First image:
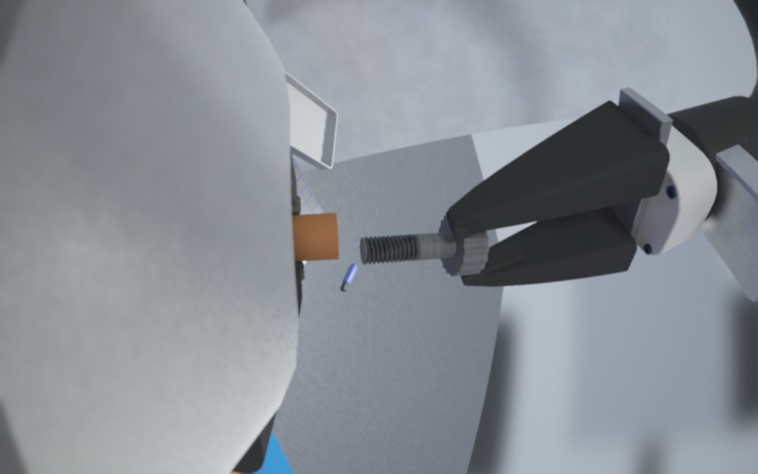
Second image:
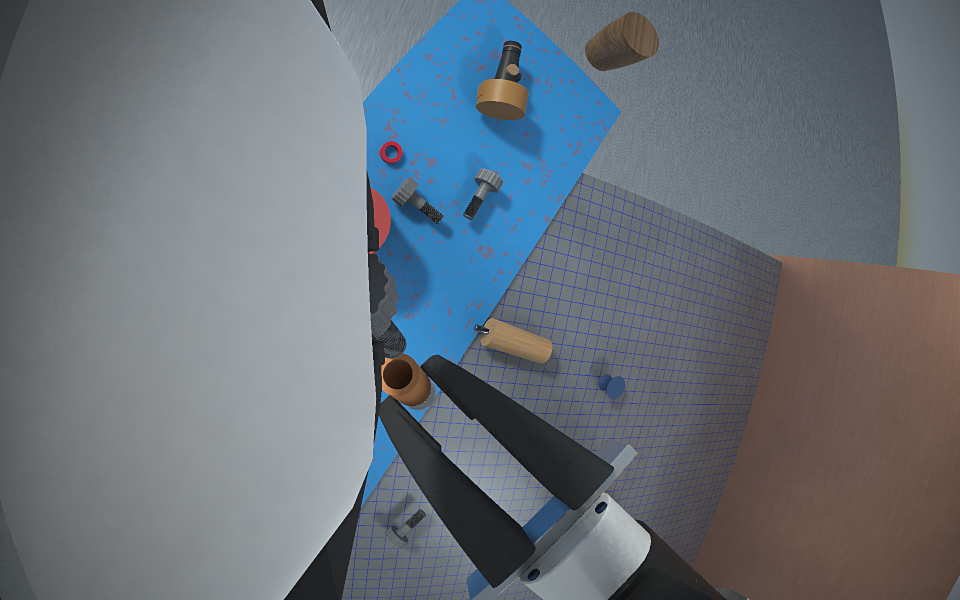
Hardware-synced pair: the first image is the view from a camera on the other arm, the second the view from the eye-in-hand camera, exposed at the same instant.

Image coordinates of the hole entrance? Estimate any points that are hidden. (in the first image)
[337, 235]

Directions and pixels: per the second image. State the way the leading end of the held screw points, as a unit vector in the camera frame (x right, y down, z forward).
[0.11, 0.41, 0.90]

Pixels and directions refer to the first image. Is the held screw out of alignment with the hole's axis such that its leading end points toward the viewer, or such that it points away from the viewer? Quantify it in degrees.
4° toward

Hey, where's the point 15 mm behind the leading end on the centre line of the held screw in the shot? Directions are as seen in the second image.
[378, 329]

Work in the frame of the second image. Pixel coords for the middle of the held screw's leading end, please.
[392, 345]

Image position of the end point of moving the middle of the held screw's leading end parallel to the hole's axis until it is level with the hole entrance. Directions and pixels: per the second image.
[398, 352]

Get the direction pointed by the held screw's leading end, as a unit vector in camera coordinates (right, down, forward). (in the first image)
[-0.97, 0.06, -0.23]

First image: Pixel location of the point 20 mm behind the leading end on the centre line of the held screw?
[416, 247]

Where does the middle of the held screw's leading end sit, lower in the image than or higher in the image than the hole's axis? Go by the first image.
lower

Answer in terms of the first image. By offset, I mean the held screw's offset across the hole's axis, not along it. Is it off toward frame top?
No

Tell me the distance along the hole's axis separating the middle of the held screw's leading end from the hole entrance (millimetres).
9

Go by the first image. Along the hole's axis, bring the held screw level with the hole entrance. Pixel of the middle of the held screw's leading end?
[337, 252]

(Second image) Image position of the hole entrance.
[397, 374]

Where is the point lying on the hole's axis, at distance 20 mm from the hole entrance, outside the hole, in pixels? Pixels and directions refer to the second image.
[382, 360]

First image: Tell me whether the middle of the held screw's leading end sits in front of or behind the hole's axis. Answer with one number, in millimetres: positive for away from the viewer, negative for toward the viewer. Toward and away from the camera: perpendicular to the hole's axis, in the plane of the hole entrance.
+6

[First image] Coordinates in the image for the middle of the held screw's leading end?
[362, 250]

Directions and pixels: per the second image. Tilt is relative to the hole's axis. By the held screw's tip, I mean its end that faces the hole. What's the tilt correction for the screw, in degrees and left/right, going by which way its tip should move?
3° left
